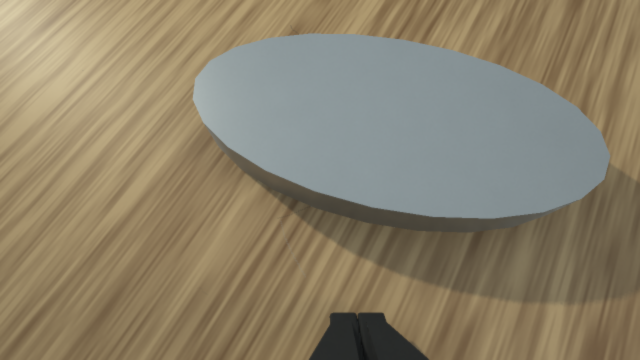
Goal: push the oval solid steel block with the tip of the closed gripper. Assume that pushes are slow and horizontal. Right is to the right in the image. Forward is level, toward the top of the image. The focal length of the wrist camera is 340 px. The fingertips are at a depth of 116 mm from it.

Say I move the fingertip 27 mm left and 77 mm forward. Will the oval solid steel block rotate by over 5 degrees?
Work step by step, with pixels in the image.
The push goes from (356, 322) to (285, 127).
In the image, it goes mostly up.
The center of mass is at (385, 128). Projected to the push's height, it's at (383, 134).
The push's line passes left of the center of mass.
Pushing up, left of the center of mass, turns it clockwise.
Answer: Yes.
